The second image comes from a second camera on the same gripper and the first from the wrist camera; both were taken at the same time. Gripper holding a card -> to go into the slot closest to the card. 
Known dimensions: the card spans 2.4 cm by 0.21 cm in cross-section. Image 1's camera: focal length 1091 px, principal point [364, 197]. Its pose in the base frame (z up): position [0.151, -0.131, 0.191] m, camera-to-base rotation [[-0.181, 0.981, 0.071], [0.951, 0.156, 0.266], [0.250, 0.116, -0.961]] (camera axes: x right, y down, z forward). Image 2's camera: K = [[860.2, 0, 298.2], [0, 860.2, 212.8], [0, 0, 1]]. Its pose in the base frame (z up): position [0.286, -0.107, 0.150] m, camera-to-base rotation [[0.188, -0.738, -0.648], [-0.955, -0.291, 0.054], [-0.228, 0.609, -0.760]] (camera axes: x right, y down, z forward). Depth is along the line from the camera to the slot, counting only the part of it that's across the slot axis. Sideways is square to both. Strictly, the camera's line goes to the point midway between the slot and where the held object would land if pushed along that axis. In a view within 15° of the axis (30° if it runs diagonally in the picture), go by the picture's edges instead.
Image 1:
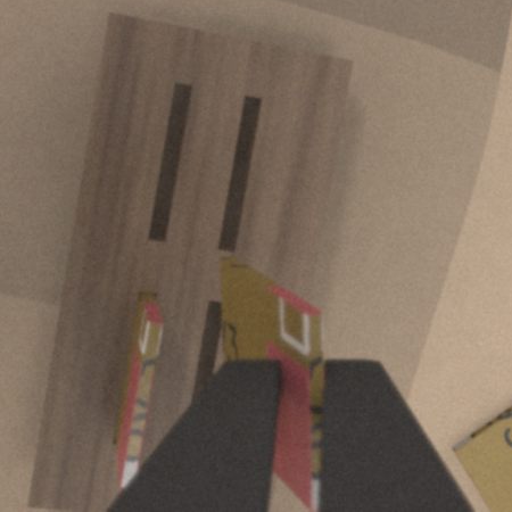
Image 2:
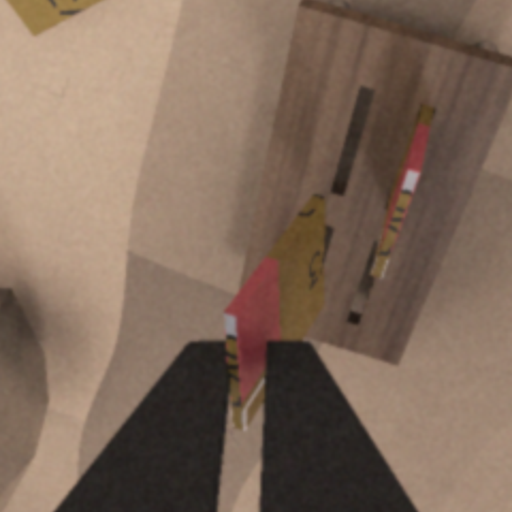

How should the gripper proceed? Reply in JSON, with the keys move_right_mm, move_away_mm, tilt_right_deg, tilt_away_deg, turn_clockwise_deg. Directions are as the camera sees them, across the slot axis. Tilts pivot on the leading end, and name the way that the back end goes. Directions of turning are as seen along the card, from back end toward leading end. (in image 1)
{"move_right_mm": -5.7, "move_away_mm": 9.1, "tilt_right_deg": -9, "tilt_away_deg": -7, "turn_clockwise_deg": 13}
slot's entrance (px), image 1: [204, 376]
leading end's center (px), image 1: [229, 339]
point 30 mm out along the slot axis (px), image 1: [228, 438]
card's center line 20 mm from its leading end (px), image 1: [279, 382]
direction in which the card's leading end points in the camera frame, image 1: [-0.43, -0.15, 0.89]
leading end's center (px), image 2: [319, 251]
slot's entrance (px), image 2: [351, 143]
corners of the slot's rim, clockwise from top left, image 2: [360, 85], [375, 89], [343, 196], [330, 192]
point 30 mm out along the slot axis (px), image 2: [316, 249]
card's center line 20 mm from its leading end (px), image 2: [269, 323]
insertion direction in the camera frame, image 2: [0.23, -0.61, 0.76]
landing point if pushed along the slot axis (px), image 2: [339, 188]
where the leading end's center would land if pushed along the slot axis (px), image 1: [214, 311]
